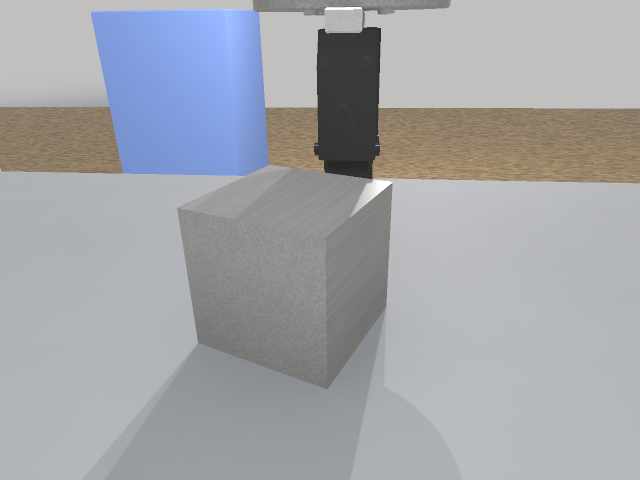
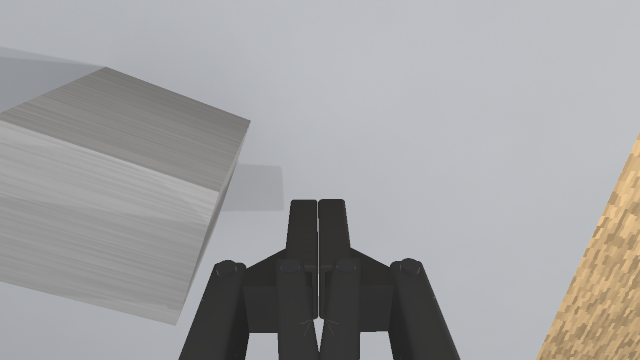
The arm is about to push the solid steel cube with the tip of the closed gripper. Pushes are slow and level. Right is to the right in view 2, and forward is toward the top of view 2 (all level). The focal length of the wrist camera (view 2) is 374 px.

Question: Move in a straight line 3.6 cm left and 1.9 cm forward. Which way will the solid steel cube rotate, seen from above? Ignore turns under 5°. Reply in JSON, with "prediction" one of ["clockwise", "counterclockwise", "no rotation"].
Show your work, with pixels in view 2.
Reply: The push goes from [317, 223] to [196, 172].
In view 2, it goes mostly left.
The center of mass is at [139, 189]. Projected to the push's height, it's at [144, 183].
The push's line passes above the center of mass.
Pushing left, above the center of mass, turns it counterclockwise.
Answer: {"prediction": "counterclockwise"}

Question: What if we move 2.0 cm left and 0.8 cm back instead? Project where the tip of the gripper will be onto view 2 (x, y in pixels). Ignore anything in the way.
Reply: [258, 243]
